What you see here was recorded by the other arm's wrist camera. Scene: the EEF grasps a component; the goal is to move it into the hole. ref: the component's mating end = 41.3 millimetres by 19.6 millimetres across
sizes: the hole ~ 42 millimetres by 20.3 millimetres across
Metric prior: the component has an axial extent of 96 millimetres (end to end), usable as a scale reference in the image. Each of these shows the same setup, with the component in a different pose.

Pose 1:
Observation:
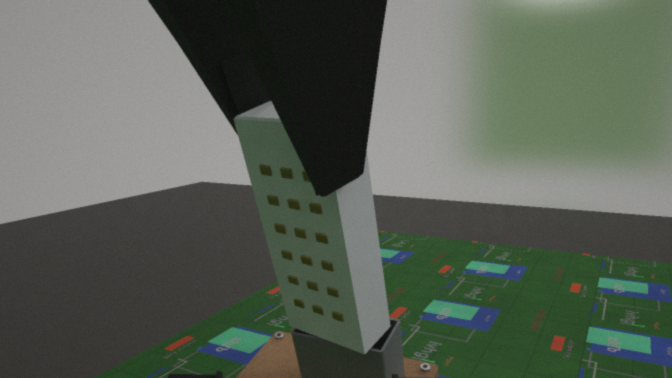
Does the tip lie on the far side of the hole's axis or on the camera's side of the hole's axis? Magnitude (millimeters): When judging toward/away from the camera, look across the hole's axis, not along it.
Camera's side, 1.0 mm
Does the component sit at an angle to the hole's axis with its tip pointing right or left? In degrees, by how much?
Right, 2°
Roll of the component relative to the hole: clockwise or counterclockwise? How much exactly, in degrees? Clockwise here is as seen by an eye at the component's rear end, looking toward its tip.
Clockwise, 11°
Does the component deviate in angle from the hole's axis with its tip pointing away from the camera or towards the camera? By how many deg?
Away, 1°
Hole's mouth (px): (345, 326)

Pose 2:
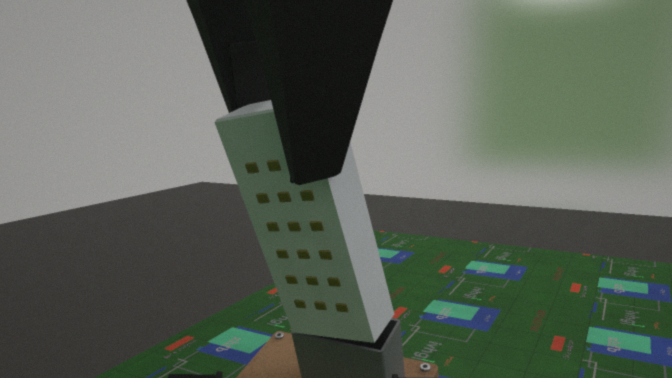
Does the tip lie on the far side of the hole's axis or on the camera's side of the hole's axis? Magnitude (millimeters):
Camera's side, 2.9 mm
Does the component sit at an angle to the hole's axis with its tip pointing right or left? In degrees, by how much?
Right, 7°
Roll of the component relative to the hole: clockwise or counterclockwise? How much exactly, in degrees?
Clockwise, 3°
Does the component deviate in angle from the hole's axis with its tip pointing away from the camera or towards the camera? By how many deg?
Towards, 4°
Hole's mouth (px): (345, 326)
